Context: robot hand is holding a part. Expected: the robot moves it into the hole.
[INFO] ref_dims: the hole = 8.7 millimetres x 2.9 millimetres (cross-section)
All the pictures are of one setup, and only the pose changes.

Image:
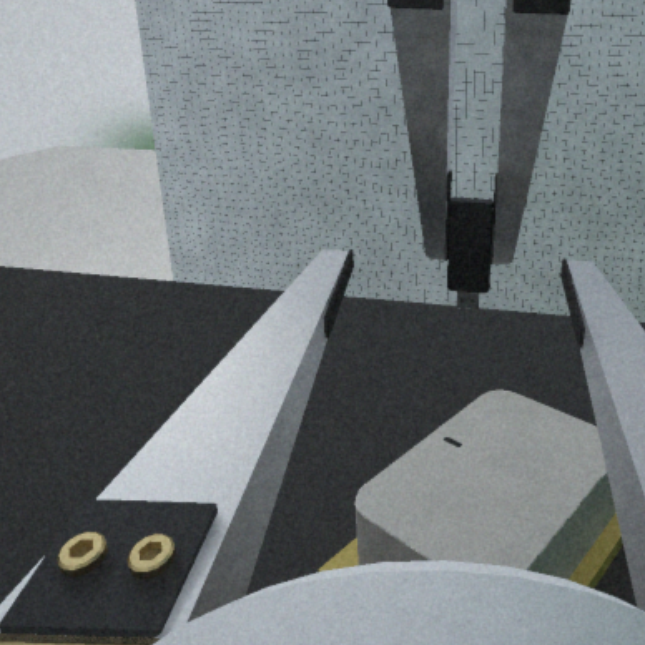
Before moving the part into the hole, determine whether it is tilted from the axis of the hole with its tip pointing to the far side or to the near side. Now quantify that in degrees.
Near side, 2°
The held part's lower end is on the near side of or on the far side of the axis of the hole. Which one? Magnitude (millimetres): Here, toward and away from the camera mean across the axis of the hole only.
Near side, 8 mm
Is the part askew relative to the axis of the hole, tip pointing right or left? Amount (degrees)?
Left, 2°
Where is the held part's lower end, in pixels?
[467, 307]

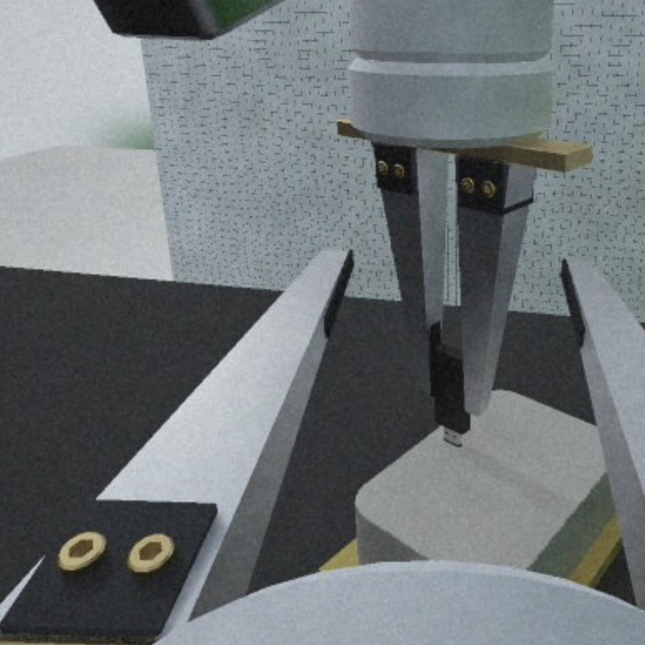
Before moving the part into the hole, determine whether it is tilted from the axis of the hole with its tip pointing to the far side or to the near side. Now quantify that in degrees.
0°
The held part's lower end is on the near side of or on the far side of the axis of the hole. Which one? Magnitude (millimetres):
0 mm
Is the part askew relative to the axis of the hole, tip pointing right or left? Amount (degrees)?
0°
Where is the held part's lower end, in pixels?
[452, 440]

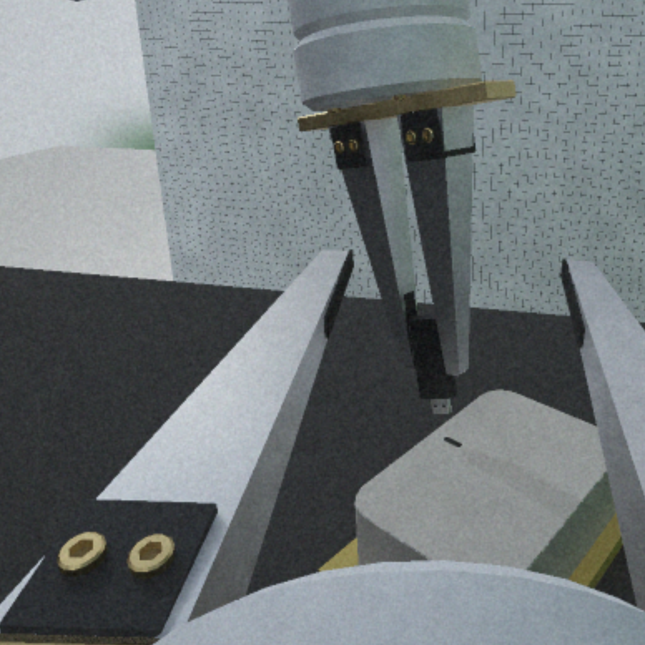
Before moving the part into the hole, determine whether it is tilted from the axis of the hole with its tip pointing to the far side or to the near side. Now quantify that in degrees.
Near side, 10°
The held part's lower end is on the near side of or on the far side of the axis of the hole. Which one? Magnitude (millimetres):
Far side, 4 mm
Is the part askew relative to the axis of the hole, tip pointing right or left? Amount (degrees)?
Right, 8°
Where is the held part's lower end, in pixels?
[441, 412]

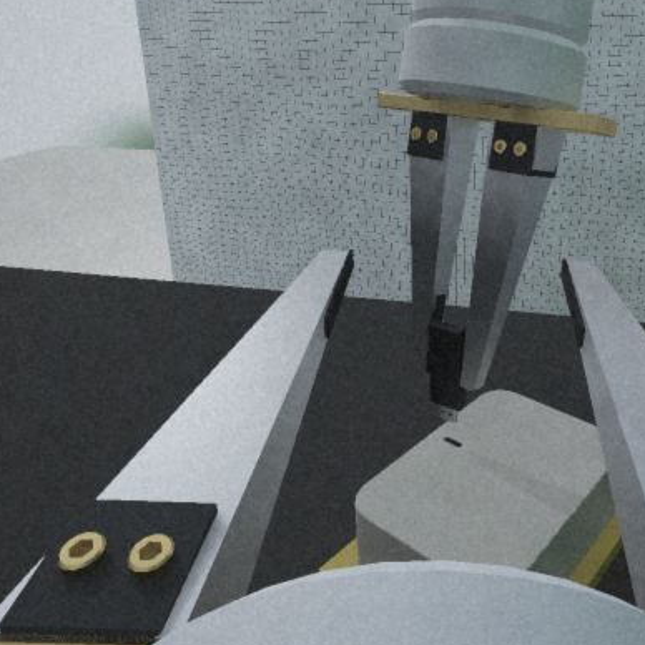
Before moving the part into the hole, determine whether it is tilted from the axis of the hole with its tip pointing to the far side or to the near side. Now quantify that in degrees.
Near side, 3°
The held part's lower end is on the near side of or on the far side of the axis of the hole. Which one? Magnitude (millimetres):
Far side, 1 mm
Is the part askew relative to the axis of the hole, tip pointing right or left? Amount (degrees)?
Right, 1°
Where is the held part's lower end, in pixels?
[448, 419]

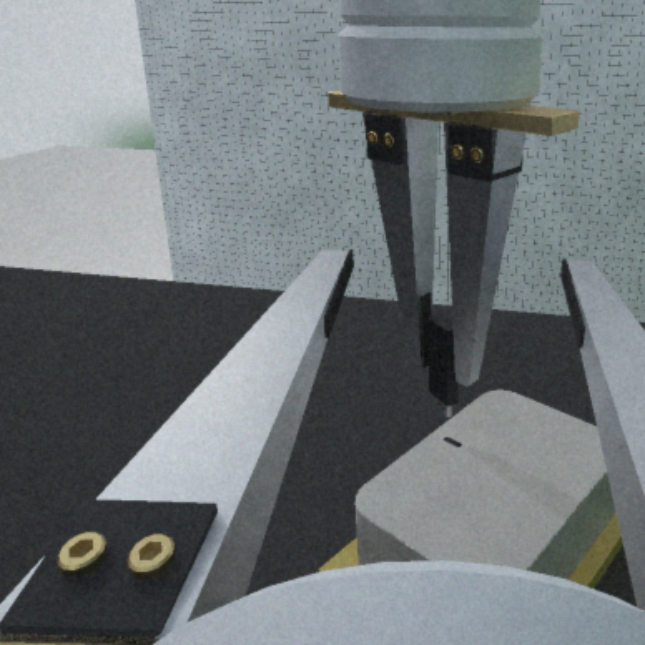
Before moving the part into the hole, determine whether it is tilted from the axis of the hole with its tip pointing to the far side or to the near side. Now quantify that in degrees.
Near side, 1°
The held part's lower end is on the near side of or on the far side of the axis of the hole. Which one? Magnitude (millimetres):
Far side, 4 mm
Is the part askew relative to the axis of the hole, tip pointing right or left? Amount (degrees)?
0°
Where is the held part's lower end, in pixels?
[444, 412]

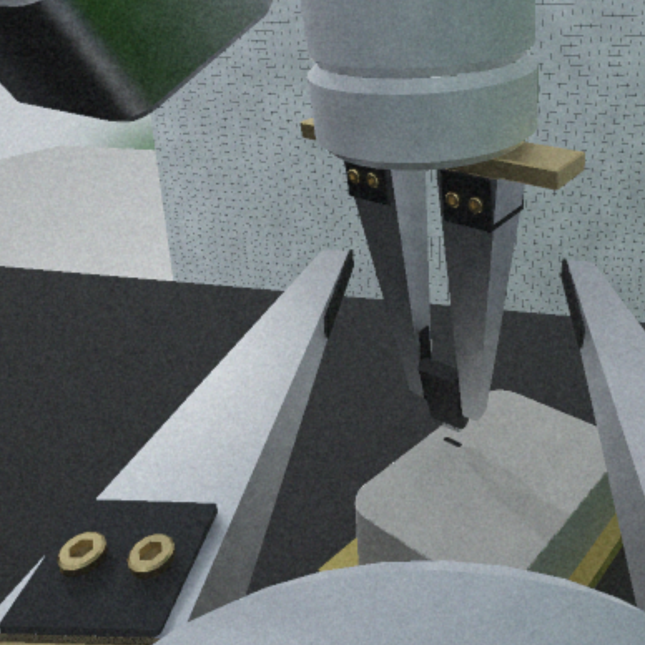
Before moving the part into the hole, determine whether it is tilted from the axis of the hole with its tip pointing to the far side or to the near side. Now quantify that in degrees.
Far side, 24°
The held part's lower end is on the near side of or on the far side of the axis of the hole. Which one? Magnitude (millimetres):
Far side, 2 mm
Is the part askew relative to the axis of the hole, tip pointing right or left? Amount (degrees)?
Right, 8°
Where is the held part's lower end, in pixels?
[452, 427]

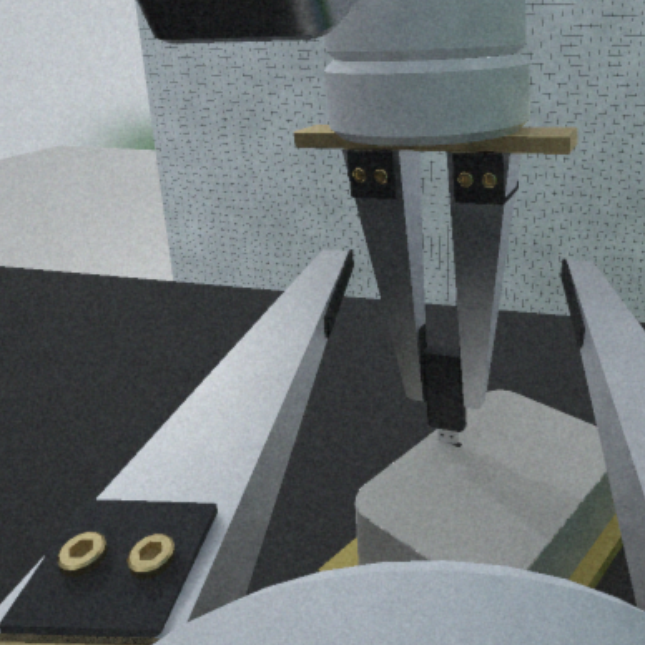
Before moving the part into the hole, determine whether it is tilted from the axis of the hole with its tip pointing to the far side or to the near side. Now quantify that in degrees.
Near side, 1°
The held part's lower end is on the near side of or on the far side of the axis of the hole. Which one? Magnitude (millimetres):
Near side, 1 mm
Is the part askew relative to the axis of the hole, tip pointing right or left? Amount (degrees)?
Right, 2°
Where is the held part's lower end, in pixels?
[448, 441]

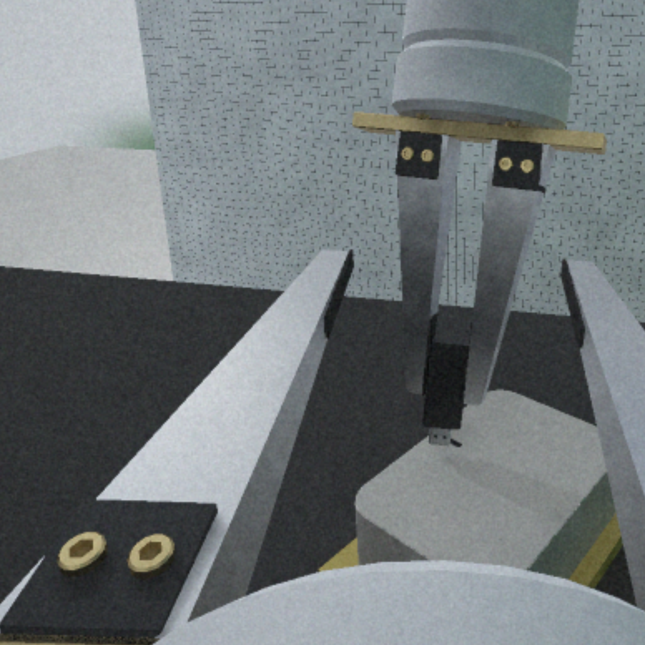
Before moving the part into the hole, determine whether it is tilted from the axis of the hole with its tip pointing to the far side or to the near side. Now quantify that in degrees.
Near side, 16°
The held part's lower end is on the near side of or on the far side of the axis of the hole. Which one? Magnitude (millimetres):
Near side, 6 mm
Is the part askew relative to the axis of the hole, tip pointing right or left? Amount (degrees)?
Left, 7°
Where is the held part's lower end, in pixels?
[439, 444]
